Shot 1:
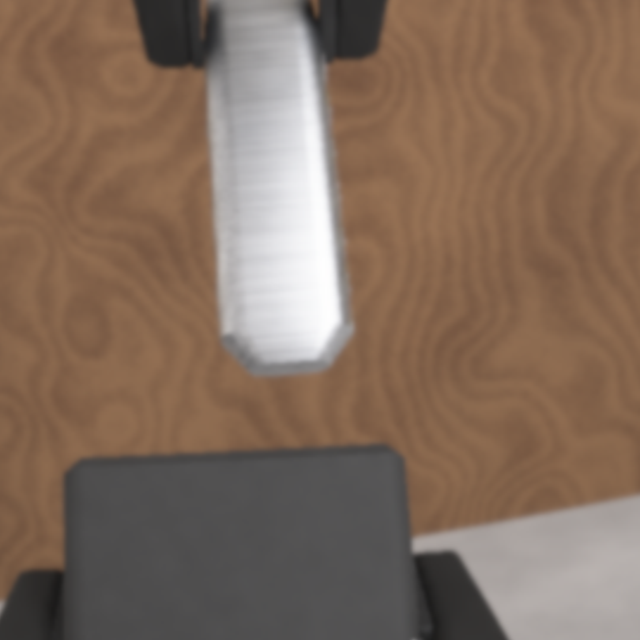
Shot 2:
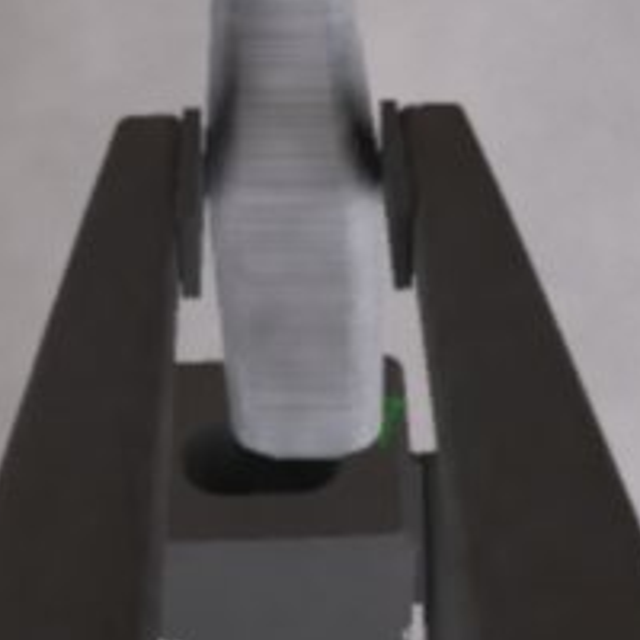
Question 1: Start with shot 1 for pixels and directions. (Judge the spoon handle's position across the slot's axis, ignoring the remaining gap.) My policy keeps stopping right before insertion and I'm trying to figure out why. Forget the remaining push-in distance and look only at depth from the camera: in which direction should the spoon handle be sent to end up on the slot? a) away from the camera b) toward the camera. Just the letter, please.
a
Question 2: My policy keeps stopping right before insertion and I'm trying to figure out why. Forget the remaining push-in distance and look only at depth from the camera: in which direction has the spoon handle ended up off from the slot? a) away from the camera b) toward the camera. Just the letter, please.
b
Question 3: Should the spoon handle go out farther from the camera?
Yes
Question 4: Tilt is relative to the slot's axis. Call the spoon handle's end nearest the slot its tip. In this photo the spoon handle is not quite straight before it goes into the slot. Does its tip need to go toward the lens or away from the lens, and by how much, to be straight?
Toward the lens, 2°
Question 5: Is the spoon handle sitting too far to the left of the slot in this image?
No
